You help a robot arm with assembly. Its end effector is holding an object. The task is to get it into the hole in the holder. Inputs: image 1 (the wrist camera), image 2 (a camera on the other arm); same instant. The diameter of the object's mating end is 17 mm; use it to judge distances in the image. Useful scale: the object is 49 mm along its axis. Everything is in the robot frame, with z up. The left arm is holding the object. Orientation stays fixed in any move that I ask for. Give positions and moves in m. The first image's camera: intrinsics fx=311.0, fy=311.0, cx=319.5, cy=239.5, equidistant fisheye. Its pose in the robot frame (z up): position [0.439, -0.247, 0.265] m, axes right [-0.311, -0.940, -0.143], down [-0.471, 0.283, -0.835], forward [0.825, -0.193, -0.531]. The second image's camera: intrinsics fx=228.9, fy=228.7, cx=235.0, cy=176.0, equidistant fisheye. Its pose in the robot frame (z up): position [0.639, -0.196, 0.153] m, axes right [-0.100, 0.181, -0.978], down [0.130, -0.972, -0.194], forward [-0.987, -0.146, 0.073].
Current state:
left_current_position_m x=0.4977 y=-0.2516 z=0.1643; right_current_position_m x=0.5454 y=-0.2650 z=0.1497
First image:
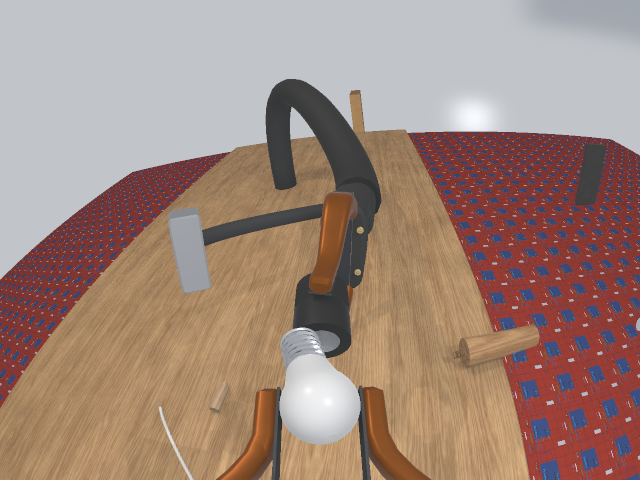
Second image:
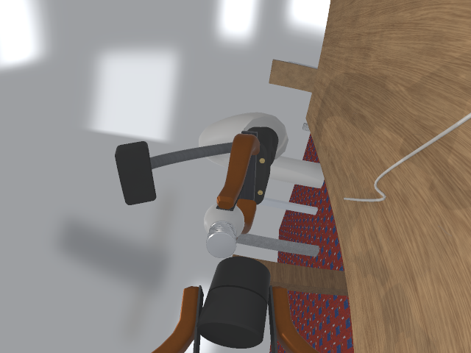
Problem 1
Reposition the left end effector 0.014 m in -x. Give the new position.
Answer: x=0.4837 y=-0.2516 z=0.1643
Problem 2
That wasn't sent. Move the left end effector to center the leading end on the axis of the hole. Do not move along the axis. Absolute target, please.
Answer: x=0.4957 y=-0.2588 z=0.1492
